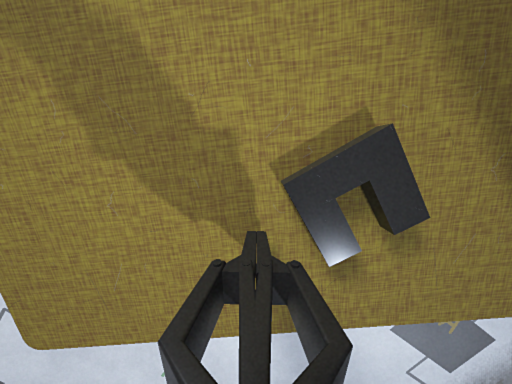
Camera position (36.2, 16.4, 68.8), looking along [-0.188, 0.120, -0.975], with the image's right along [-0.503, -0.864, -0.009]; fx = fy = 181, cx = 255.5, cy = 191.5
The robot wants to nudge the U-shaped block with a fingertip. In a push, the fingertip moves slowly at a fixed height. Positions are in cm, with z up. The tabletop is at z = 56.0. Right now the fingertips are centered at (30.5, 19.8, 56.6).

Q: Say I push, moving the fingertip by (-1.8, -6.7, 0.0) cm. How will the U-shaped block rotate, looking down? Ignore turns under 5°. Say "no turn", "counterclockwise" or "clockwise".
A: counterclockwise
